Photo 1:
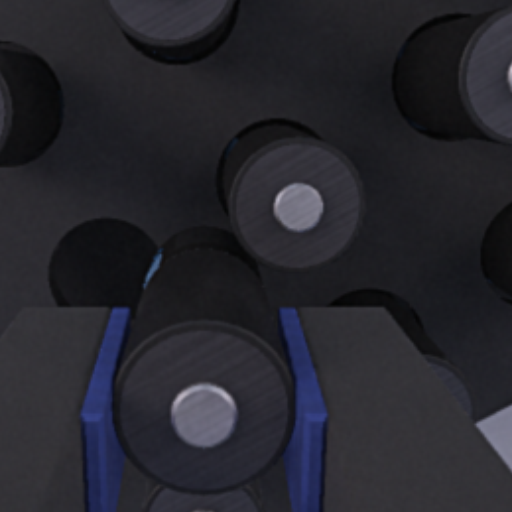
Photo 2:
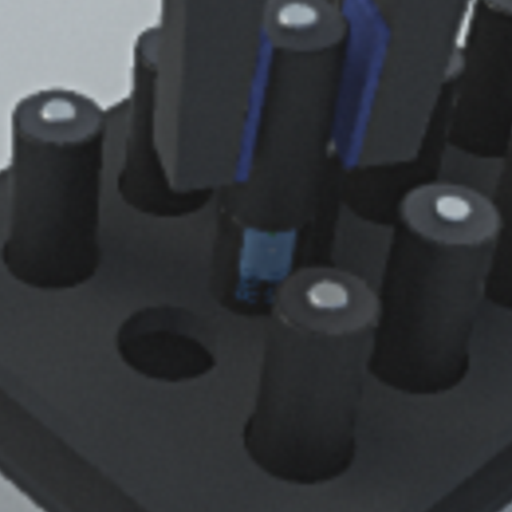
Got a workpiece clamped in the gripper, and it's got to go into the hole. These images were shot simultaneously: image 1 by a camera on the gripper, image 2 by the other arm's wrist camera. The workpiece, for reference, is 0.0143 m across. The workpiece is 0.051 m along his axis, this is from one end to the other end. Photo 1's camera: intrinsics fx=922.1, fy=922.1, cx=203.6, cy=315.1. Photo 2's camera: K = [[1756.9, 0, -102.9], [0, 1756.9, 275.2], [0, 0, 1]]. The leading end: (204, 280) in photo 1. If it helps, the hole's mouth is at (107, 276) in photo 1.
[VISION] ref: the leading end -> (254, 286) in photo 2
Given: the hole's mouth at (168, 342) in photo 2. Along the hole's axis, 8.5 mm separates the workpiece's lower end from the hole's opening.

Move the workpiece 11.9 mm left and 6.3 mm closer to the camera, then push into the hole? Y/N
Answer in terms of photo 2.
Yes. It's already straight, so go ahead.
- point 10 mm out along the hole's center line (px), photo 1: (99, 292)
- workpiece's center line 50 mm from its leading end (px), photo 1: (204, 412)
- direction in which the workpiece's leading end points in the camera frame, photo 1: [0.00, -0.24, 0.97]
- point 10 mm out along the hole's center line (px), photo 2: (173, 297)
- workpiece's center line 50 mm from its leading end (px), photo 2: (297, 22)
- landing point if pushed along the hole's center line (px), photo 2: (248, 325)
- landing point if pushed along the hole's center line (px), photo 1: (204, 267)
